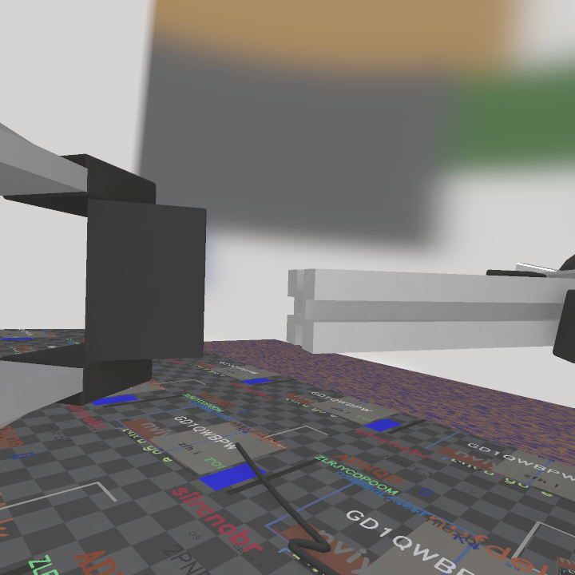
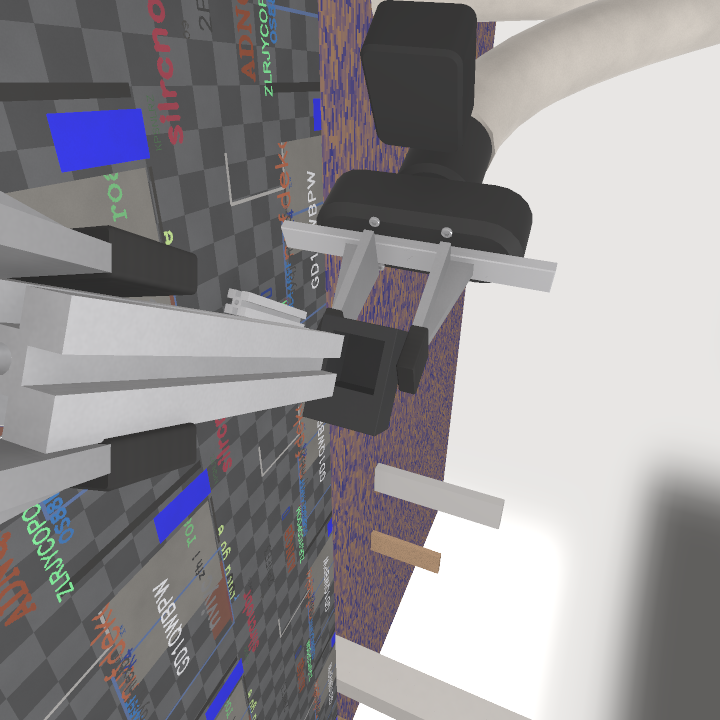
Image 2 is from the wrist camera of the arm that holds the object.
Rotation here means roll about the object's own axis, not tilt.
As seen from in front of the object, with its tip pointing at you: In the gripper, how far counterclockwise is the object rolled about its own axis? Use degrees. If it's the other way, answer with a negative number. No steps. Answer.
+12
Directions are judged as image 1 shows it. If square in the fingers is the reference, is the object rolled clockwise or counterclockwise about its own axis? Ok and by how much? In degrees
counterclockwise, 12°
